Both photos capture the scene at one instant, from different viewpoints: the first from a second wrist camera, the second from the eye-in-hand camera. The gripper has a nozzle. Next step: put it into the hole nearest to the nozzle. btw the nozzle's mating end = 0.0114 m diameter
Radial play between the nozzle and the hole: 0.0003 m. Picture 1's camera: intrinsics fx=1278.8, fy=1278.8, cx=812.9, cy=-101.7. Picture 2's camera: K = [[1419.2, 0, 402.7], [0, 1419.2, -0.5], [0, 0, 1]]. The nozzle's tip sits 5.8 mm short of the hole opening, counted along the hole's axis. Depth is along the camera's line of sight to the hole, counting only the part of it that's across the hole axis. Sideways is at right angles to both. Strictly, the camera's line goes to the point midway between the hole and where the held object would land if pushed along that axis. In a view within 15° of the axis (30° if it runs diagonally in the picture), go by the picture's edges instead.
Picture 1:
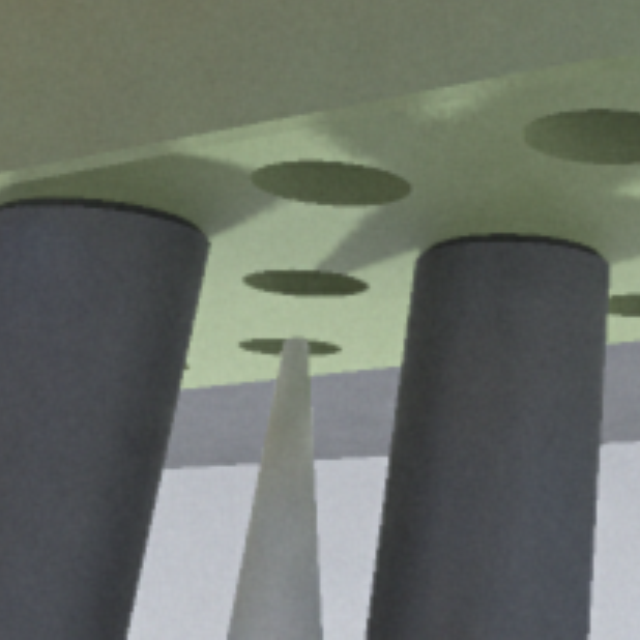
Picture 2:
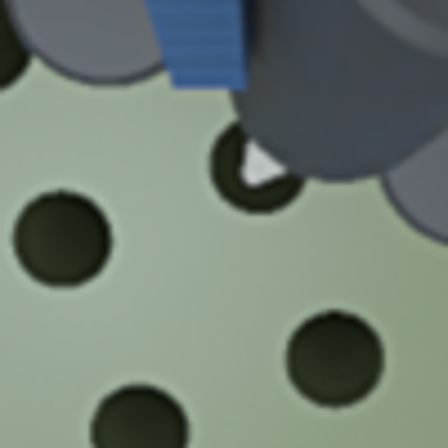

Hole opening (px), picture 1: x=306, y=283

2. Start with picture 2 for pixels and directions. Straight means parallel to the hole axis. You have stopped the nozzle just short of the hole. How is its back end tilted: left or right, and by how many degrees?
Right, 13°

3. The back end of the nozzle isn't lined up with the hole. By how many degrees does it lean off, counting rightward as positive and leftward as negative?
+13°
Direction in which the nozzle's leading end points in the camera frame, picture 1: [-0.24, -0.62, 0.75]

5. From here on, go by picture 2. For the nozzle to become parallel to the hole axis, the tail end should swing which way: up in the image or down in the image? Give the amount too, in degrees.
Down, 19°
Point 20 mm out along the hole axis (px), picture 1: x=268, y=502
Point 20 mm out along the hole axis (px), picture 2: x=239, y=199
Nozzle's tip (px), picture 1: x=295, y=343
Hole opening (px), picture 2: x=259, y=165
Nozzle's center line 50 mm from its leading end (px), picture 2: x=337, y=73
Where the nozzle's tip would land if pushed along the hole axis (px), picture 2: x=259, y=164
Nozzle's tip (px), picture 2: x=253, y=173
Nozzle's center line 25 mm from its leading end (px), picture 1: x=276, y=605
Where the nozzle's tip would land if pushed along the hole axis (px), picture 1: x=306, y=283
